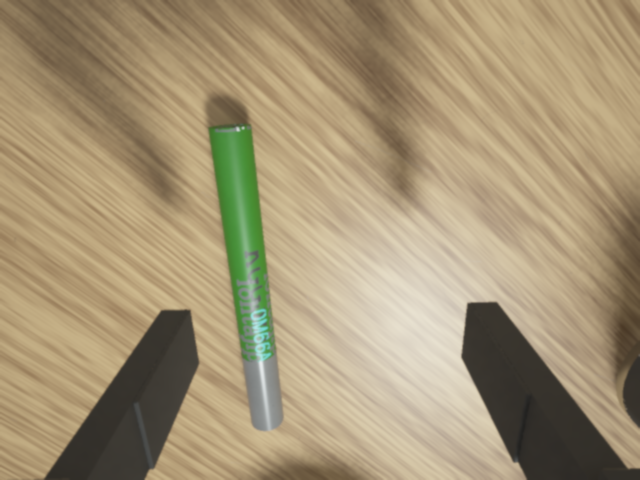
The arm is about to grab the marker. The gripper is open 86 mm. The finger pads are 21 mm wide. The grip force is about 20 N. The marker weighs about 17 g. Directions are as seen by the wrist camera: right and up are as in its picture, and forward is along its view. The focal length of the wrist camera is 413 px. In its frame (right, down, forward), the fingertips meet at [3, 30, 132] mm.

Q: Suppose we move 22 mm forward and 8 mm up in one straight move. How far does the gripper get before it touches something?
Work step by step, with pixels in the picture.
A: Path of the gripper's tip: [328, 333] to [327, 298]
Height above the table: 53 mm to 30 mm
Nothing is in the way.
Answer: All the way

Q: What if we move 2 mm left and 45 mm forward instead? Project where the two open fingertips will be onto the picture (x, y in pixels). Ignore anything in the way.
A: [222, 312] and [422, 307]

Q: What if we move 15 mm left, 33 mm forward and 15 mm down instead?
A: [182, 354] and [396, 349]
